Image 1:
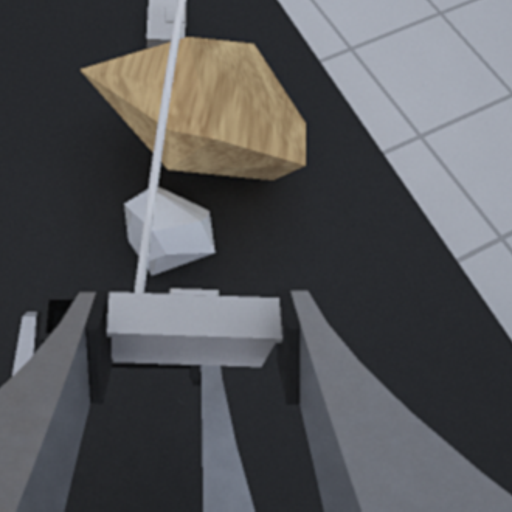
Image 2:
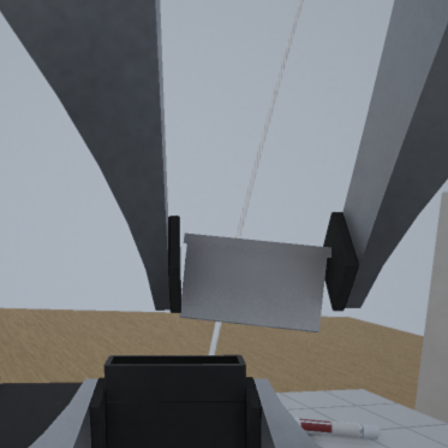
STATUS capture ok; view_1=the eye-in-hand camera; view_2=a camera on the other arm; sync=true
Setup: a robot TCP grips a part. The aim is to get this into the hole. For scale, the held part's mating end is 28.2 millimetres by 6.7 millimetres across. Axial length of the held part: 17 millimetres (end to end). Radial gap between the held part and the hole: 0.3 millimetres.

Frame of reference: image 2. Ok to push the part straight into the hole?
Not yet. Tilt the part's rear end 7° left and 3° towards the camera, pivoting on its leading end. Move the part 15.8 mm left and 8.5 mm away from the camera. Then guide it straight in.

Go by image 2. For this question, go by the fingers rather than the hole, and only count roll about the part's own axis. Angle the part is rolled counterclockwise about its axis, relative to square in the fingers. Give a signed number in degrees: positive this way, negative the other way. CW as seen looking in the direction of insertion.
0
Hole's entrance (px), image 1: x=114, y=316
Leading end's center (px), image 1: x=186, y=347
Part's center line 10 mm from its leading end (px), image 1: x=191, y=329
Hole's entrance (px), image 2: x=174, y=360
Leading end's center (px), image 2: x=246, y=323
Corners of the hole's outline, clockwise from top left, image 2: x=113, y=356, x=236, y=356, x=240, y=363, x=109, y=364
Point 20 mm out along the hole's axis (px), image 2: x=172, y=272
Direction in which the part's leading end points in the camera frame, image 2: [-0.10, 0.99, 0.01]
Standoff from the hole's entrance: 9.9 mm
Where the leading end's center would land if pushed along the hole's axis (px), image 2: x=247, y=370
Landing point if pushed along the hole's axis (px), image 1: x=187, y=360

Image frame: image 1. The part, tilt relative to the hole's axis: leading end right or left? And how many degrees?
7° left

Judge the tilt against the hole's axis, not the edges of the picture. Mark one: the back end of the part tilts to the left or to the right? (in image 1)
right

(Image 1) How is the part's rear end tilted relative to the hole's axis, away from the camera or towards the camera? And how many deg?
1° away
